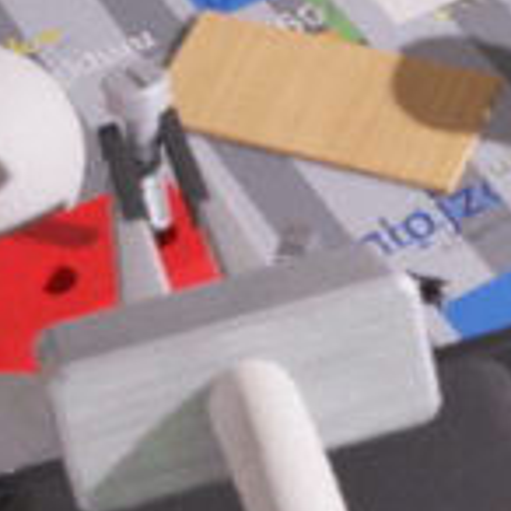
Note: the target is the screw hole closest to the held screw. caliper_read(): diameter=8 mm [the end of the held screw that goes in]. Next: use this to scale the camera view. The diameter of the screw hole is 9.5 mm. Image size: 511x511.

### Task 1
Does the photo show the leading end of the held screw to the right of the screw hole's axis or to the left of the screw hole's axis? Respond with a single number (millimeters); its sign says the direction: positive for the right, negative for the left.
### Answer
-0.5

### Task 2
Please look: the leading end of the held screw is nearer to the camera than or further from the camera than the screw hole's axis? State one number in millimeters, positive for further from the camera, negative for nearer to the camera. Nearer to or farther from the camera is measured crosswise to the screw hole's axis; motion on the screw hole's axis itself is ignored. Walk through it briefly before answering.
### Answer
Tip at [153, 220], screw hole at [158, 234]
Gap along the axis ≈ 9.4 mm
Pushed straight in, it lands at [158, 247]
Its miss has a component of 12.7 px nearer to the camera
Scale that way ≈ 3.2 px/mm
Offset = 12.7 / 3.2 = 4.0 mm
Final answer: -4.0

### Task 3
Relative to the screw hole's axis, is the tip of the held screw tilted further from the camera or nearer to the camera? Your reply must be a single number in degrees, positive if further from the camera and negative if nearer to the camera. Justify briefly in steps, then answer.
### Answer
Tip at [153, 220]
30 mm back along its center line: [138, 108]
If it were straight, that would be at [137, 129]
The difference has a component of 23.8 px further from the camera
At about 3.2 px/mm, that's 23.8 / 3.2 = 7.4 mm
Its top leans asin(7.4 / 30) = 14° that way, so its tip points nearer to the camera
Final answer: -14

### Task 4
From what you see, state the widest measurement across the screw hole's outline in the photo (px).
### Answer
41

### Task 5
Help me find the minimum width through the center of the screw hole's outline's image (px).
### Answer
30

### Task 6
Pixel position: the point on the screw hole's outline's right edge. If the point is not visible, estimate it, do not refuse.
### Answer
[178, 230]

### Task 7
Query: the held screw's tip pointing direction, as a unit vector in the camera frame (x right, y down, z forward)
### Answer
[0.07, 0.84, 0.53]
